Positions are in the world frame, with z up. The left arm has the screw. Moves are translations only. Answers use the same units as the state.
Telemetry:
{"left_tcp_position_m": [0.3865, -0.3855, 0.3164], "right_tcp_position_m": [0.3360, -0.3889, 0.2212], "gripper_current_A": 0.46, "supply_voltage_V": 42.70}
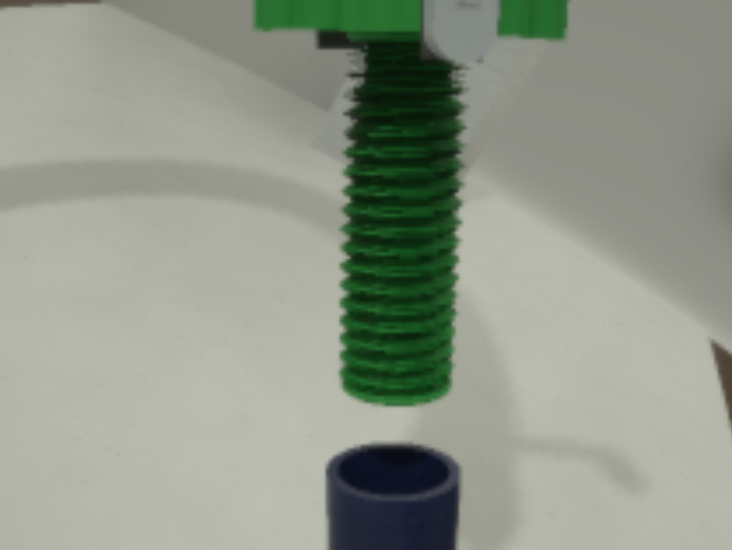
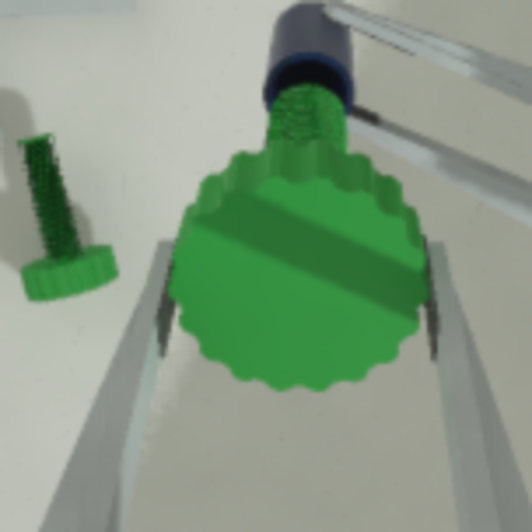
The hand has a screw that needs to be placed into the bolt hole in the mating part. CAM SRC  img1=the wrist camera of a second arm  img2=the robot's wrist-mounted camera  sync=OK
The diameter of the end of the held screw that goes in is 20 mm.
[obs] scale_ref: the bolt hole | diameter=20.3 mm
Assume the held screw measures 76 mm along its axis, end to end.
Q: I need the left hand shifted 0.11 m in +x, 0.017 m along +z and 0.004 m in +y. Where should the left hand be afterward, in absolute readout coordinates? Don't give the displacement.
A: [0.4965, -0.3815, 0.3334]
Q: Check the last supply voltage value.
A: 42.70 V
